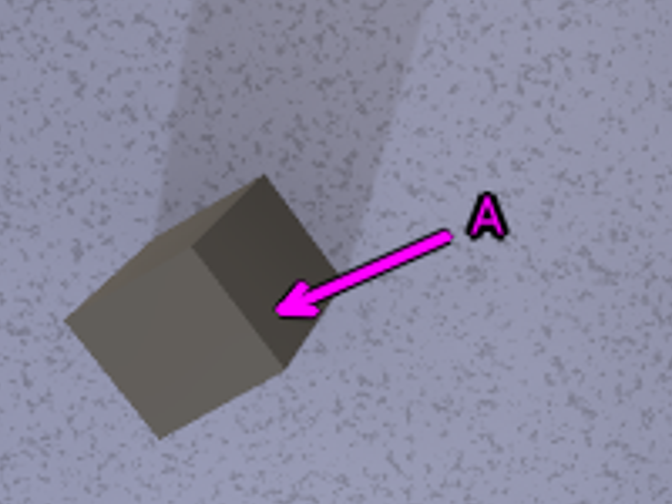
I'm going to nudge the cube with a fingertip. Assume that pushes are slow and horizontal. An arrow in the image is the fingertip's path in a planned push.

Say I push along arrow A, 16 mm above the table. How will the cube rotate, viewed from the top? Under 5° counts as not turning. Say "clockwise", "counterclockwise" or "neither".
clockwise
